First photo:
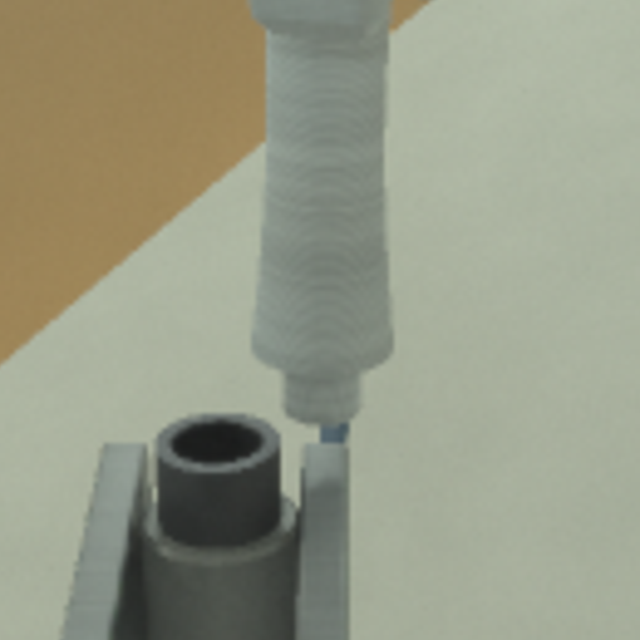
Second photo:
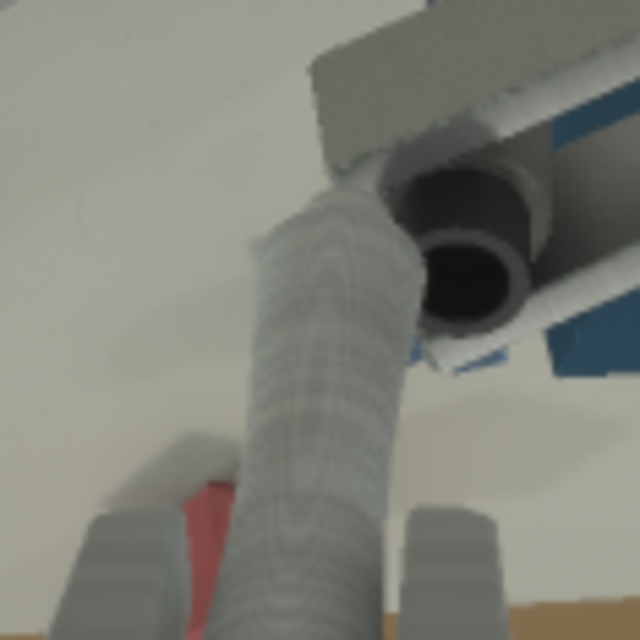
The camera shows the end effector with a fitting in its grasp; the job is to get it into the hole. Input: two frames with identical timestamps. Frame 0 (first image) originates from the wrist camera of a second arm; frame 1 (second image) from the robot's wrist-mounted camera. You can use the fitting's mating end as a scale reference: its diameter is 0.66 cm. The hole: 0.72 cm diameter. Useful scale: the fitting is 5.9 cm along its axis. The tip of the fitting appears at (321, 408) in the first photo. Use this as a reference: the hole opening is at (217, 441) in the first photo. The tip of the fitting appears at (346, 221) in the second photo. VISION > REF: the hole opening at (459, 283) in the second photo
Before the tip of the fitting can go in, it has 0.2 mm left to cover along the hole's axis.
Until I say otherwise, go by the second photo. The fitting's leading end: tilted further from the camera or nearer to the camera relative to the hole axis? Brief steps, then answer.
If it were straight, the fitting would be seen about 40° from end-on
It's seen about 38° from end-on
Its back end leans 40 - 38 = 2° nearer to the camera, so its leading end points further from the camera
Final answer: Further
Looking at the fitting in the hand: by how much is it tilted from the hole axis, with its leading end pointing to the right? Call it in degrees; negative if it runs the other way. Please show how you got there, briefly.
Leading end at (346, 221)
30 mm back along its center line: (306, 540)
If it were straight, that would be at (306, 551)
The difference has a component of 0.4 px to the left
At about 16.95 px/mm, that's 0.4 / 16.95 = 0.0 mm
Its back end leans asin(0.0 / 30) = 0° that way
Final answer: 0
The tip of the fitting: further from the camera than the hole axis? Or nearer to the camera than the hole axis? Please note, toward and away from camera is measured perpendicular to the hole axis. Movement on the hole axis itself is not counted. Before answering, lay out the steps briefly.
The second photo: leading end at (346, 221), hole at (459, 283)
The first photo: leading end at (321, 408), hole at (217, 441)
Let g be the gap along the axis, d the offset away from the second photo's camera, and s the offset to the right in the second photo
s ≈ -8.3 mm
In the second photo it looks -3.8 mm out along the axis: 0.65 g + 0.76 d + 0.03 s = -3.8
In the first photo it looks 8.7 mm across the axis (right is positive): -0.84 d - 0.54 s = 8.7
Solving: g = 0.4 mm, d = -5.0 mm
Final answer: Nearer
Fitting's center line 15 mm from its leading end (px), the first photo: (324, 240)
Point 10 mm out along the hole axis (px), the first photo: (212, 326)
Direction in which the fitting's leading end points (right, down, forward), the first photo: [-0.02, 0.94, 0.33]
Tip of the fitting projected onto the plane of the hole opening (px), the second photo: (347, 219)
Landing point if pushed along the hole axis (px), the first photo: (321, 411)
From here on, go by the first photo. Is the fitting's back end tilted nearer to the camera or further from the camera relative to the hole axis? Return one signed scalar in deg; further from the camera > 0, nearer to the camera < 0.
-1
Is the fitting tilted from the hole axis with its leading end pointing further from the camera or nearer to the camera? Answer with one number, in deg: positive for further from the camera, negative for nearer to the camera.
1
